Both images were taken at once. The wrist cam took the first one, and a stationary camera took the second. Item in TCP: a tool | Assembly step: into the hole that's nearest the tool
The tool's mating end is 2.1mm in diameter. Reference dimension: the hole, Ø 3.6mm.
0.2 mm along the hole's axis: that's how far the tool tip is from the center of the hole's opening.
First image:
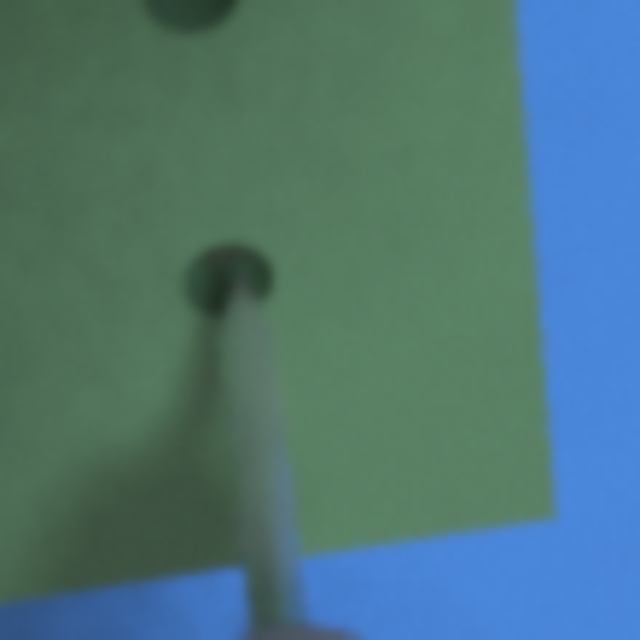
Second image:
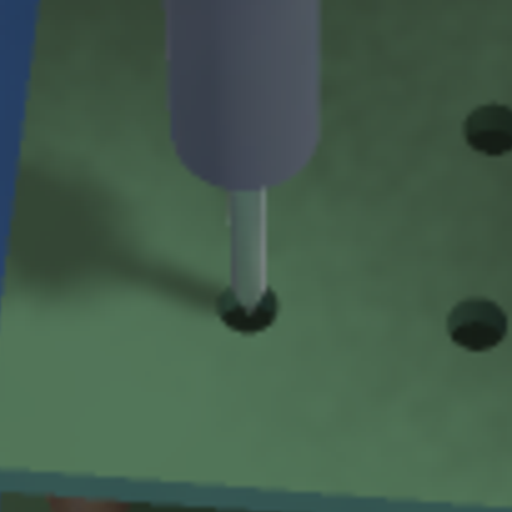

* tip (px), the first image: (239, 279)
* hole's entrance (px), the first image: (228, 281)
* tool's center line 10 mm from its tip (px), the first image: (261, 477)
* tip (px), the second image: (249, 312)
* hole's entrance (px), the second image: (248, 306)
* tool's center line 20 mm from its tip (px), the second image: (245, 132)
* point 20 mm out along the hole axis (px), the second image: (245, 127)
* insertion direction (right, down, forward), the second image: [-0.01, 0.46, 0.89]
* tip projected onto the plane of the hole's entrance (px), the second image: (249, 313)
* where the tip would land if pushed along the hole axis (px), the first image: (239, 276)
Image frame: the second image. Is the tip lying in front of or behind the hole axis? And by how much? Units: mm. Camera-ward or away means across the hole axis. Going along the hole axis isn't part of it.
0 mm
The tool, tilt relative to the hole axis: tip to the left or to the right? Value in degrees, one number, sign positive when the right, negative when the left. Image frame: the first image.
0
